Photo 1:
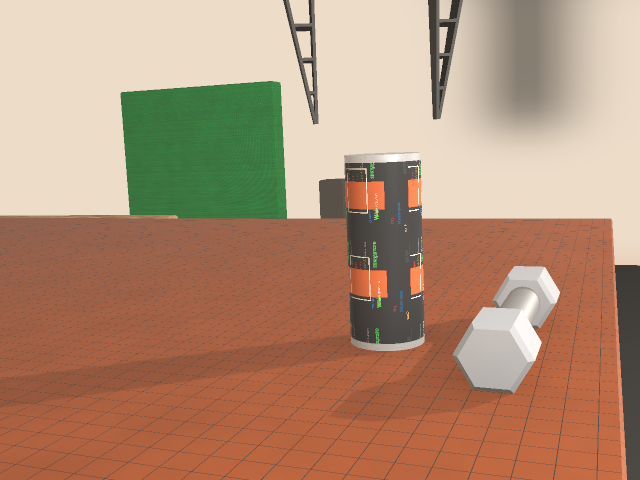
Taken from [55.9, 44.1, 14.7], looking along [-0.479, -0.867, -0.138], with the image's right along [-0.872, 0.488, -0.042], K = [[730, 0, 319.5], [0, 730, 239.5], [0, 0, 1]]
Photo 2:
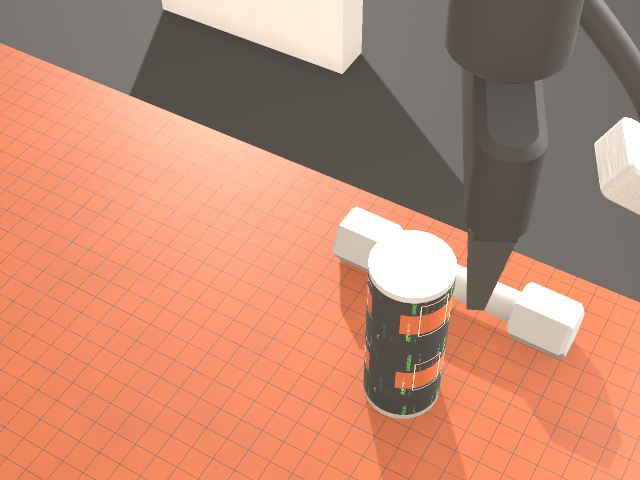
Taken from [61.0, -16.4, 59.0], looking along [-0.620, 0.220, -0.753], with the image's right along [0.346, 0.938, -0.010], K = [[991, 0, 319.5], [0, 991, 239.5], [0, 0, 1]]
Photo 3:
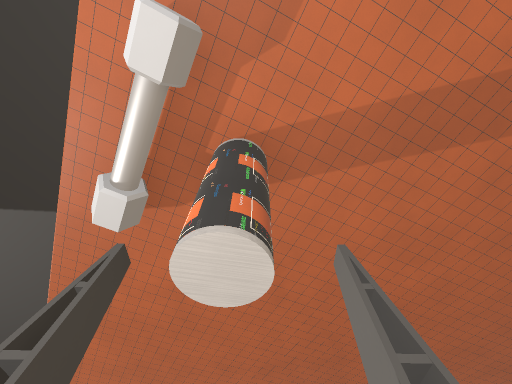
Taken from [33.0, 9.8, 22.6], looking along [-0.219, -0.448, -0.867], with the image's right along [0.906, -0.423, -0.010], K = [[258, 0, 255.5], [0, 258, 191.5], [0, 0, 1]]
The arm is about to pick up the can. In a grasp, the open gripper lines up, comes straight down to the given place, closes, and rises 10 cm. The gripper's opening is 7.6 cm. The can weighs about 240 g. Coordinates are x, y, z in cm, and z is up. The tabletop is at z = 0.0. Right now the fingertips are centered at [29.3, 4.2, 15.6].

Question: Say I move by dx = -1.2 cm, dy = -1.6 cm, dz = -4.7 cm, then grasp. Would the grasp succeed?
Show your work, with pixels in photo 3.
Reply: Open fingertips: [165, 219] and [301, 220]
Their height above the table: 10.9 cm
Way in: clear.
The fingers overlap it by 2.5 cm from their tips.
Width at the pads: 4.9 cm
Once gripped, the pads press on it about 20° from head-on.
Weight: about 240 g
Center of mass: [233, 202], 1.5 cm horizontally from the middle of where it's gripped
The pads can hold that.
Answer: Yes

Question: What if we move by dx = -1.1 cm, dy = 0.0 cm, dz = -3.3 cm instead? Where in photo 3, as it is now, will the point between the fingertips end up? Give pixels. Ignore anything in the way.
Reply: [218, 213]

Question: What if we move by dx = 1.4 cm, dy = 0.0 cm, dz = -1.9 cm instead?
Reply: [264, 212]

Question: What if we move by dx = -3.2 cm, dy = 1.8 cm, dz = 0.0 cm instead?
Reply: [128, 247]

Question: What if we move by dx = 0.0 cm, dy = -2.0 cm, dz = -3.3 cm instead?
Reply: [255, 235]
